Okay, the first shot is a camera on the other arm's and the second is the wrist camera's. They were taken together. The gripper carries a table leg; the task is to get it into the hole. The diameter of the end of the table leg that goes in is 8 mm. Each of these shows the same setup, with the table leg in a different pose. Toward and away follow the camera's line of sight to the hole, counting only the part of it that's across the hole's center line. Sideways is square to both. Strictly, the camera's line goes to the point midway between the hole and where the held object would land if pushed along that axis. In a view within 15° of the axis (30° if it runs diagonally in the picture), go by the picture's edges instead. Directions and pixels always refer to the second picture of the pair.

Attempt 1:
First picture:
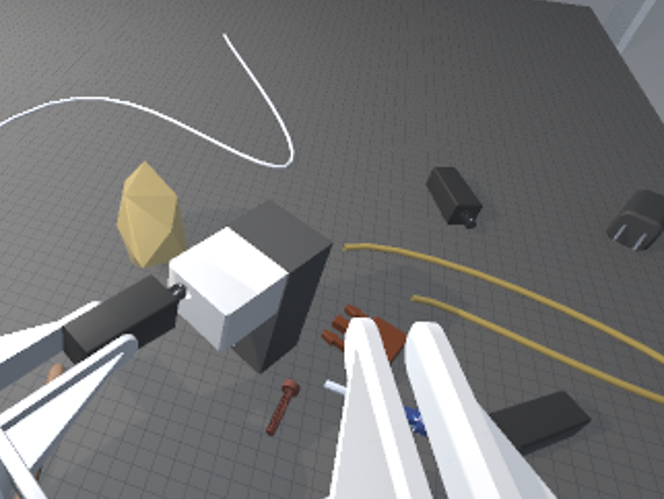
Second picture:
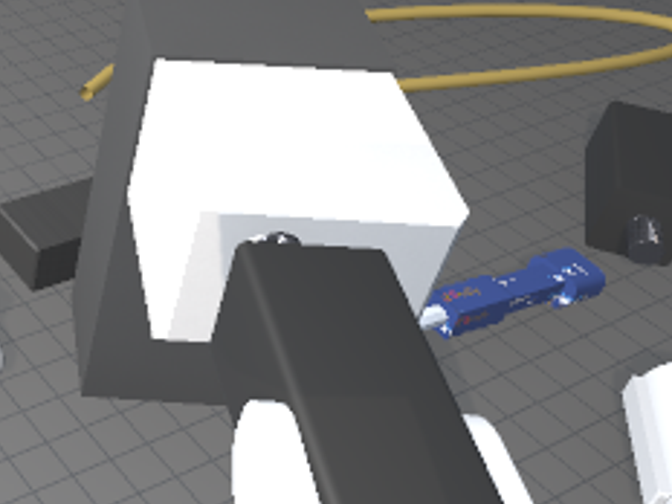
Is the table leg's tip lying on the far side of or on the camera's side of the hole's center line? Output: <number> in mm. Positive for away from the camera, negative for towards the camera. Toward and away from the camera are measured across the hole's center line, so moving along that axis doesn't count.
-2.5

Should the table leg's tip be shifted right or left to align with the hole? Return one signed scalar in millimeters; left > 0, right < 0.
1.6

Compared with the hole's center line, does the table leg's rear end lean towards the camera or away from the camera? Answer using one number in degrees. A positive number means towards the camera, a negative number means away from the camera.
3.1

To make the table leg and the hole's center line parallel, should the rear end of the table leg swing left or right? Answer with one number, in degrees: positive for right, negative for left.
-1.7

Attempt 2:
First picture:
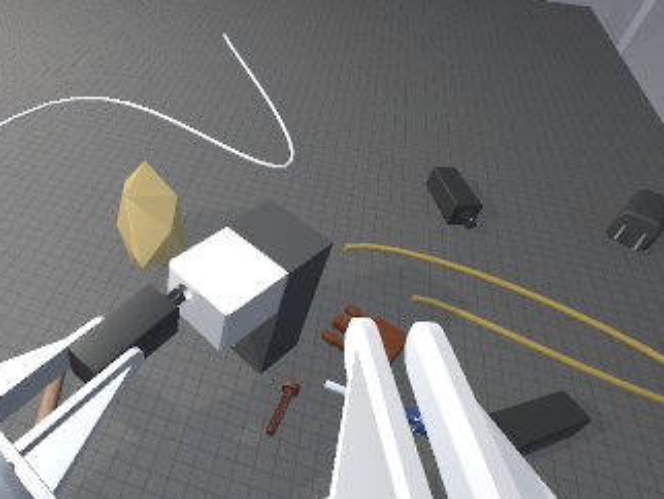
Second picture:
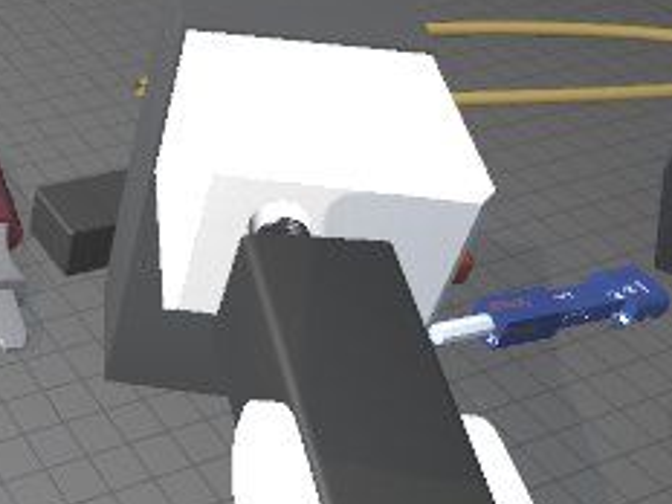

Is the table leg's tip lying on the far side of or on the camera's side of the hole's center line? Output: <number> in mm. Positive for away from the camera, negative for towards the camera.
0.1

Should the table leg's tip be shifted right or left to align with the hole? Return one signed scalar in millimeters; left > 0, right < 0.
0.0

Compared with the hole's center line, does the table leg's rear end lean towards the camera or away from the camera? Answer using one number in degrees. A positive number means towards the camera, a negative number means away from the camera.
-3.8

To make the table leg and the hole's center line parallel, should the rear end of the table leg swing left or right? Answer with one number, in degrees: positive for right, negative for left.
-4.2

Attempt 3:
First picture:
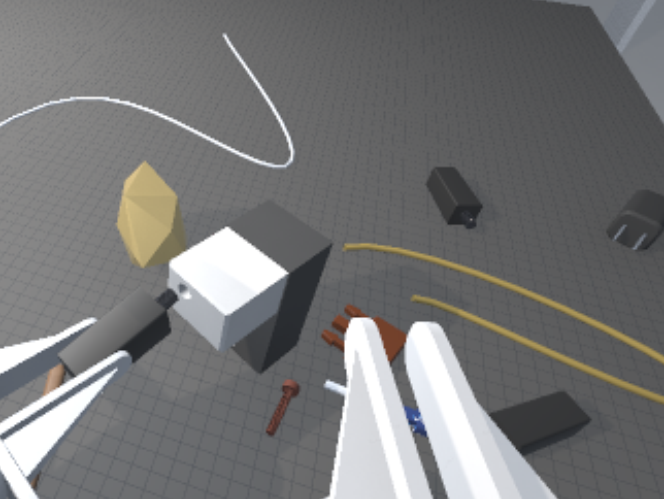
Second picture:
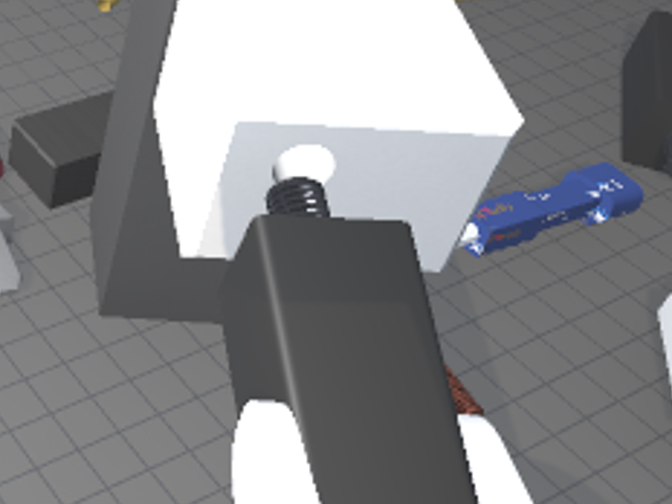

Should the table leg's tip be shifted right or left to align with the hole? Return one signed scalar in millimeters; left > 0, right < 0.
-2.1

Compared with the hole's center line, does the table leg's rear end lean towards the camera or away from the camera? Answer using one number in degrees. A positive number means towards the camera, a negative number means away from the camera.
-10.4

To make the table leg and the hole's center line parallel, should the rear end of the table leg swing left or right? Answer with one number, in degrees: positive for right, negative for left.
4.4

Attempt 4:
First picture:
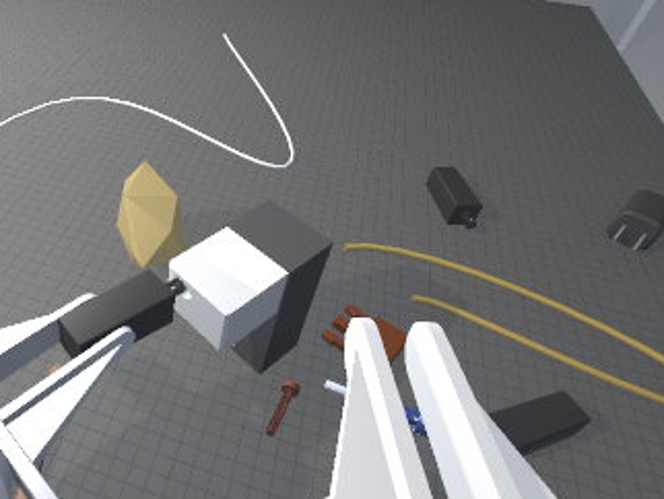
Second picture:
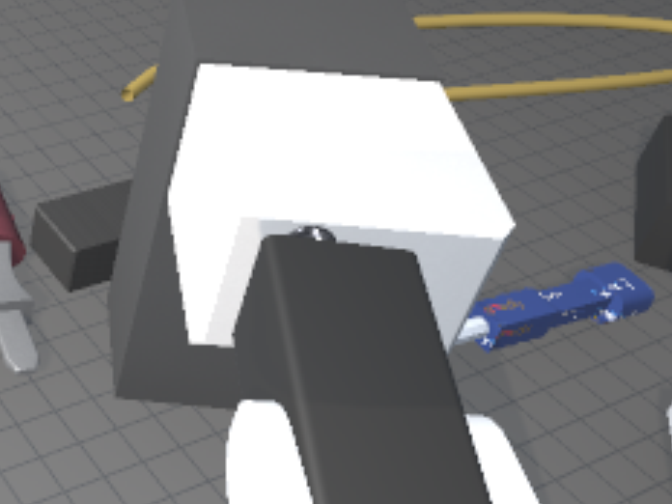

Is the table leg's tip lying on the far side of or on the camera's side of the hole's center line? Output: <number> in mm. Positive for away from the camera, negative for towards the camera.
-5.0

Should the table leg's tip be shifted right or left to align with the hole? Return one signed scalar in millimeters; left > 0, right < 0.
1.2

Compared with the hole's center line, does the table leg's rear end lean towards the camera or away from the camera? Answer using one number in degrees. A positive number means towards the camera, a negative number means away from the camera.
2.4

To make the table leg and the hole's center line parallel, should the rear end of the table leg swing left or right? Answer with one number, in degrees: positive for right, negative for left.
2.3

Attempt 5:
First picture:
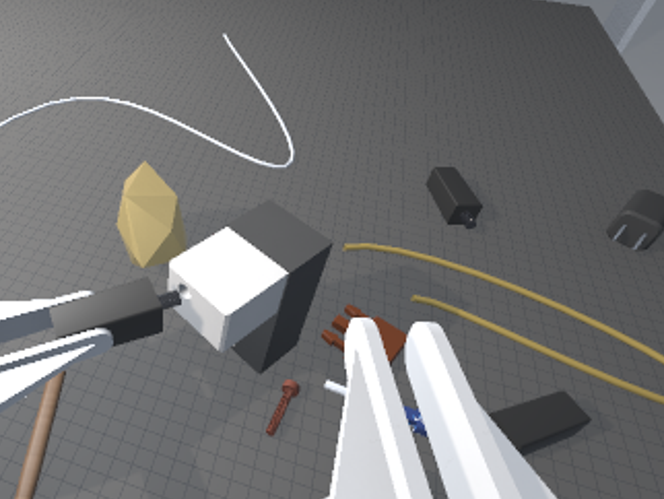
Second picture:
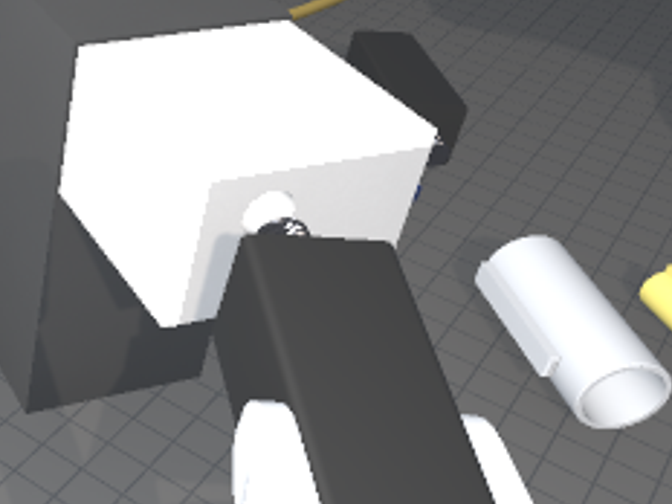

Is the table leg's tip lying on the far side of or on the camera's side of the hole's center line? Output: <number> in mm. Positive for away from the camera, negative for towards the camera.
1.2

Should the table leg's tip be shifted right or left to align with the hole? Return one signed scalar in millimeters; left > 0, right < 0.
-0.9

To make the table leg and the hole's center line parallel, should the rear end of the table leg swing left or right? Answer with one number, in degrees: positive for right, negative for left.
17.4
